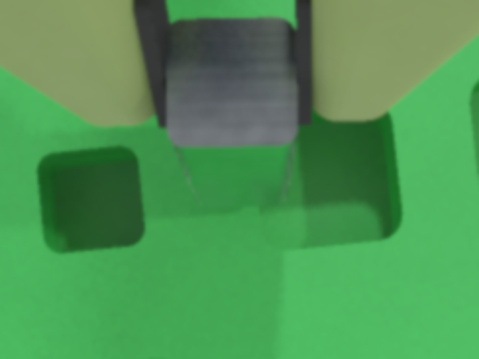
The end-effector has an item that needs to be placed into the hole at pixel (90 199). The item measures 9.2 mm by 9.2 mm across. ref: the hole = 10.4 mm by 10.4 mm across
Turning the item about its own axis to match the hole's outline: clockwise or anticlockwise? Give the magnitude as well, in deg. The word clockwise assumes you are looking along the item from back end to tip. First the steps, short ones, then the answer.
Across its tip, its midline runs from (194,161) to (287,159)
Matched to the hole, that would run from (194,165) to (287,155)
So it's rolled about 5° clockwise
Answer: Anticlockwise, 5 deg
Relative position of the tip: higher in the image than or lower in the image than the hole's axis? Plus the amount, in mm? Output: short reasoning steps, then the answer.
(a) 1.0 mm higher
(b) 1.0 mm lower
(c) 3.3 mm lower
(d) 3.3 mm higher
Tip at (240,160), hole at (90,199)
Gap along the axis ≈ 6.4 mm
Pushed straight in, it lands at (241,167)
Its miss has a component of 32.4 px toward the top of the picture
Scale that way ≈ 9.74 px/mm
Offset = 32.4 / 9.74 = 3.3 mm
Answer: d
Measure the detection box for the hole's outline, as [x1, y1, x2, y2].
[34, 143, 147, 255]
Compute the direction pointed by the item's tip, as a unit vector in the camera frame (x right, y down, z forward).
[-0.02, 0.07, 1.00]
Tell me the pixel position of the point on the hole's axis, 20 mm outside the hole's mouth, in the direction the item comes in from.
(69,180)
